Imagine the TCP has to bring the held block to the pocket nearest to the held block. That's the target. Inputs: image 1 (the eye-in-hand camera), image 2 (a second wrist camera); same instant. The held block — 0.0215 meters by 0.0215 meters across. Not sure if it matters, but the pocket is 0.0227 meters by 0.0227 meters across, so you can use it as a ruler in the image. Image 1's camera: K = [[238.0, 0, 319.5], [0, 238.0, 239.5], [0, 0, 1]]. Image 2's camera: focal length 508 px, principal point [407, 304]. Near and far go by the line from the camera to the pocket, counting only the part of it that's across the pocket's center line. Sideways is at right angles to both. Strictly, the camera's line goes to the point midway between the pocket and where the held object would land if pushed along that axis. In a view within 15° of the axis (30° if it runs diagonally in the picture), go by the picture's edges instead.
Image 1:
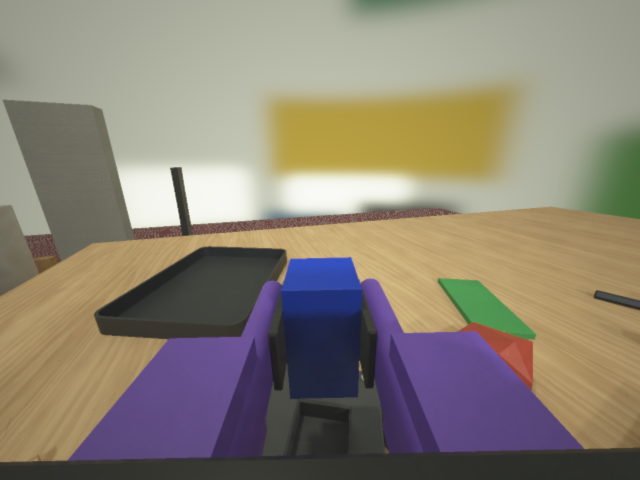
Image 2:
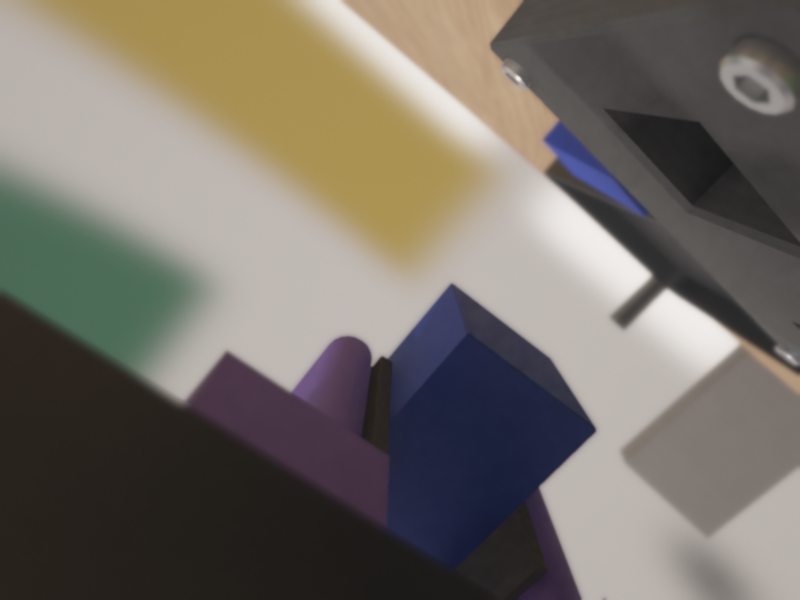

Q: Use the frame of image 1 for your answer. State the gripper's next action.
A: Roll the held block 9° clockwise, as seen from its tail end. Shift the held block 1.0 mm to the left. Then push it straight in.
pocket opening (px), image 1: [320, 430]
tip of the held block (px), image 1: [323, 370]
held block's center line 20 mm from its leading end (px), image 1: [322, 324]
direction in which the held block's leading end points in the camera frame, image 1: [0.02, 0.95, 0.32]
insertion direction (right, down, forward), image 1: [0.00, 0.95, 0.31]
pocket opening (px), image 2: [691, 178]
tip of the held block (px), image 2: [517, 347]
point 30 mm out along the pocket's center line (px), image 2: [527, 345]
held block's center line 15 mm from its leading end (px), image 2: [449, 420]
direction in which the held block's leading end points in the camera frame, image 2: [0.62, -0.75, -0.25]
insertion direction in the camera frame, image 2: [0.64, -0.73, -0.25]
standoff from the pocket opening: 31.1 mm
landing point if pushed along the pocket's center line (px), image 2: [687, 173]
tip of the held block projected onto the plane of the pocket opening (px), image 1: [322, 430]
